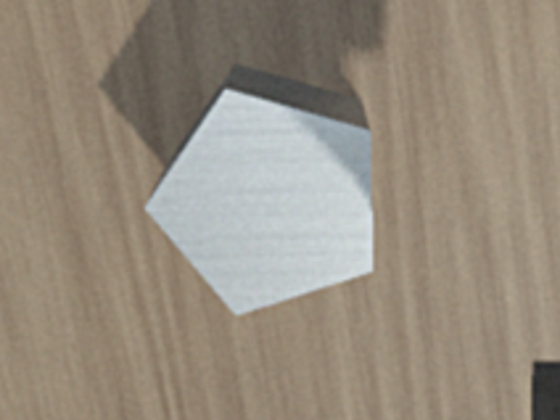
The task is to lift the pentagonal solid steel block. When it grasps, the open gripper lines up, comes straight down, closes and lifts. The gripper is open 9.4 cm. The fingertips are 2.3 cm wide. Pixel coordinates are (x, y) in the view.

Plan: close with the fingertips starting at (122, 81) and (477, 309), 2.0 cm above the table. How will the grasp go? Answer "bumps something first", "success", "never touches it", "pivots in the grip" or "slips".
success
